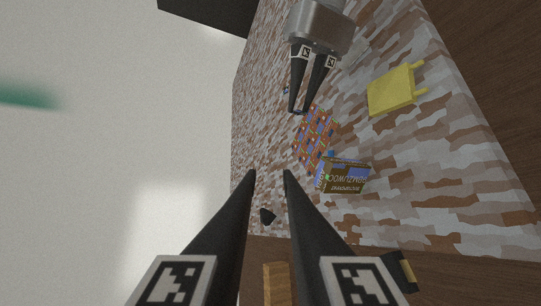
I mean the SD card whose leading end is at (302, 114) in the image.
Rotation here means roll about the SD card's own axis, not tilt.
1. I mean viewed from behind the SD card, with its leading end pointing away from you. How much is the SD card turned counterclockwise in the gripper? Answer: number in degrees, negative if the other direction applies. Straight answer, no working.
-11.4

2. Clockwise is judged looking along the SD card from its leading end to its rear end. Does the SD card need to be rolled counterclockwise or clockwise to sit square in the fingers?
Clockwise

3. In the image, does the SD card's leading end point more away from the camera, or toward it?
Toward
